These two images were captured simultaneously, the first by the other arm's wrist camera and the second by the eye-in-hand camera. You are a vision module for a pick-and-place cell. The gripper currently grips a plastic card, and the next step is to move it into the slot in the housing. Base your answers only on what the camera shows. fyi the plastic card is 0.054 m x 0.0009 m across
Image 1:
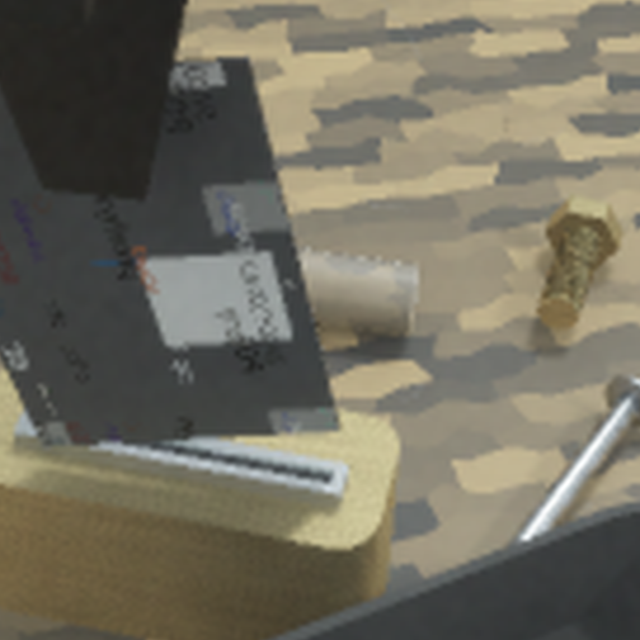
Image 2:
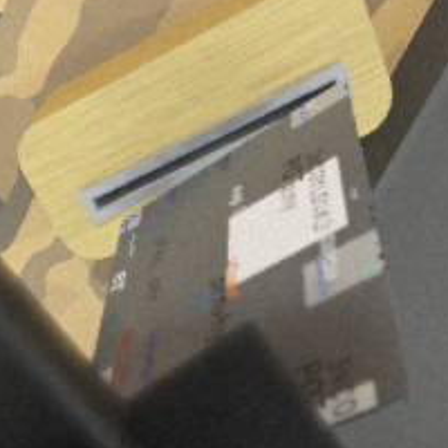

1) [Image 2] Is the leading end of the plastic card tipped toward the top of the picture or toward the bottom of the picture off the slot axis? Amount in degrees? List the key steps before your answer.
Leading end at (226,155)
50 mm back along its center line: (219,304)
If it were straight, that would be at (244,245)
The difference has a component of 62.5 px toward the bottom of the picture
At about 5.99 px/mm, that's 62.5 / 5.99 = 10.4 mm
Its rear end leans asin(10.4 / 50) = 12° that way, so its leading end points toward the top of the picture
=> Up, 12°
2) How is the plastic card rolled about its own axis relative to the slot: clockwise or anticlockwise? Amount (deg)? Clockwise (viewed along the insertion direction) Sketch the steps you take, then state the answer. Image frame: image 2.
Across its leading end, its midline runs from (128,217) to (339,84)
Matched to the slot, that would run from (117,201) to (348,103)
So it's rolled about 10° anticlockwise
=> Anticlockwise, 10°
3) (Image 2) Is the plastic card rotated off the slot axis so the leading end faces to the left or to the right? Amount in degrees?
Right, 4°
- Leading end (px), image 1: (191,438)
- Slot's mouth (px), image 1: (181,448)
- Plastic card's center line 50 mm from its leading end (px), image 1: (121,247)
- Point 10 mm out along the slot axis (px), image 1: (179,409)
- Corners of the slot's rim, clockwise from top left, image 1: (37,416), (331,472), (328,481), (33,424)
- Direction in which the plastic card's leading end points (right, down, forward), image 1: [0.12, 0.59, 0.80]
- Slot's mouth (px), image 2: (211,147)
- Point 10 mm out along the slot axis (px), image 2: (213,161)
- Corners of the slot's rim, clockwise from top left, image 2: (94,200), (334,80), (338,91), (99,209)
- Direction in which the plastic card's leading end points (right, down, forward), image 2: [0.08, -0.70, 0.71]
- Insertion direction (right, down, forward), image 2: [0.02, -0.54, 0.84]
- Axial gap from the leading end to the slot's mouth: 4.9 mm
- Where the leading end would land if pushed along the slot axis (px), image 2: (225,149)
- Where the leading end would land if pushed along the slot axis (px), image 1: (191,456)
